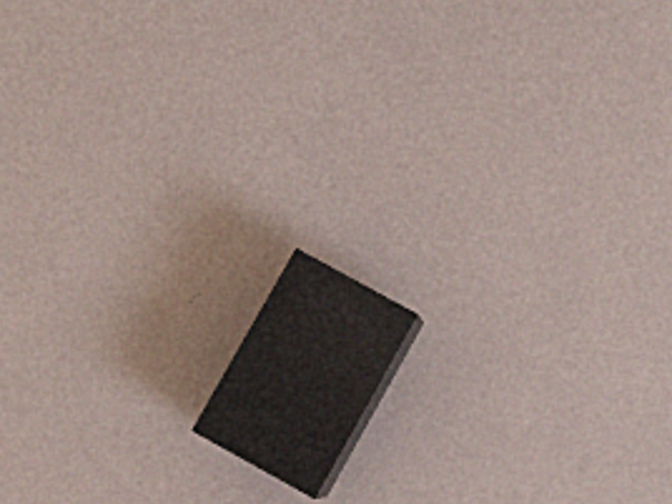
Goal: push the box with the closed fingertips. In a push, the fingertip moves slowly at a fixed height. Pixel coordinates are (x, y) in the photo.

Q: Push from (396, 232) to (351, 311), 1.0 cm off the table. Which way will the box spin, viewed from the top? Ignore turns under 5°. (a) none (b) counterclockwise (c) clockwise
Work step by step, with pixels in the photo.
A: In the photo, it goes mostly down.
The center of mass is at (311, 374).
The push's line passes through the center of mass.
Pushing down, through the center of mass, slides it with almost no turn.
Answer: a
